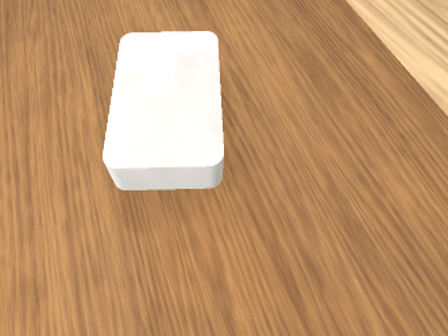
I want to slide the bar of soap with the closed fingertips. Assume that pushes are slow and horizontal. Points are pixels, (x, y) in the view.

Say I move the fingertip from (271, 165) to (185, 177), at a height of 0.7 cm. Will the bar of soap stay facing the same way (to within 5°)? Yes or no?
No
